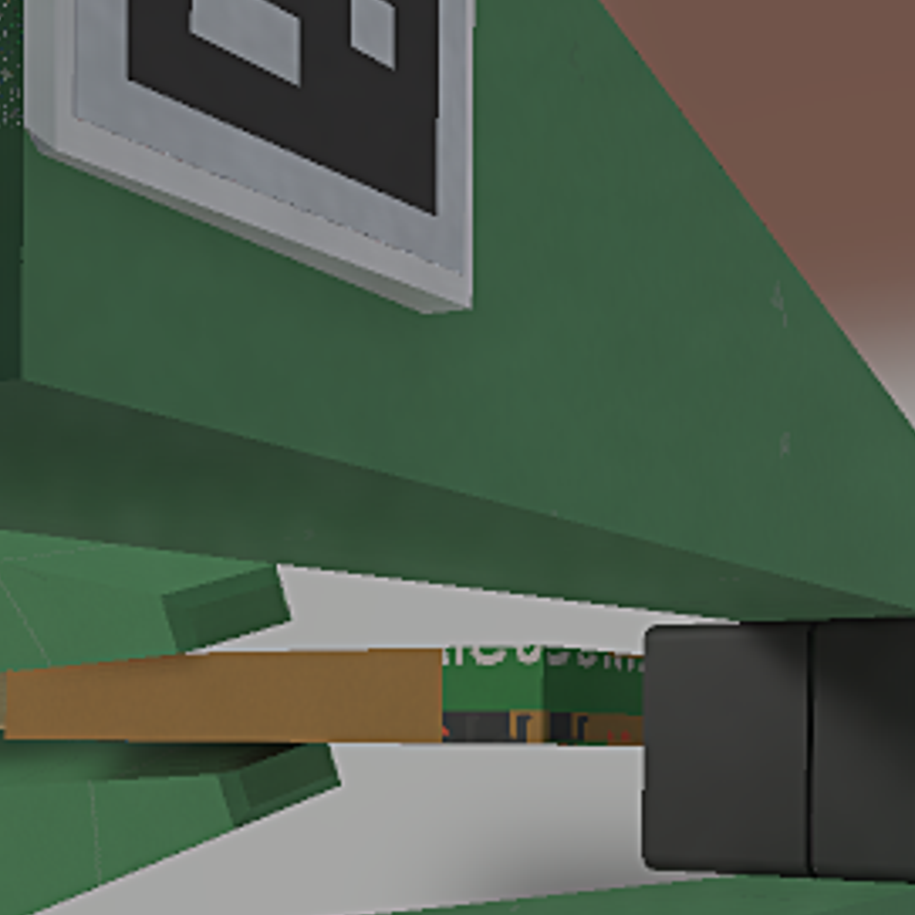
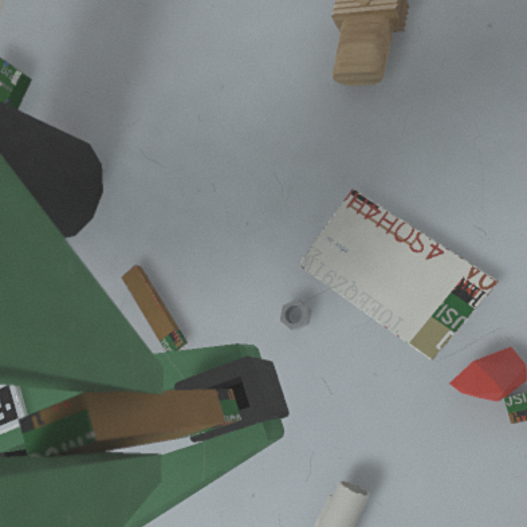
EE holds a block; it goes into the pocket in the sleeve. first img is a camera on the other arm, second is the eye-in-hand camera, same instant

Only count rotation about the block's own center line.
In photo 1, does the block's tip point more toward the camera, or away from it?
toward
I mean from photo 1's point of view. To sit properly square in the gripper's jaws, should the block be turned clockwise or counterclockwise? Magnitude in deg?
counterclockwise, 19°
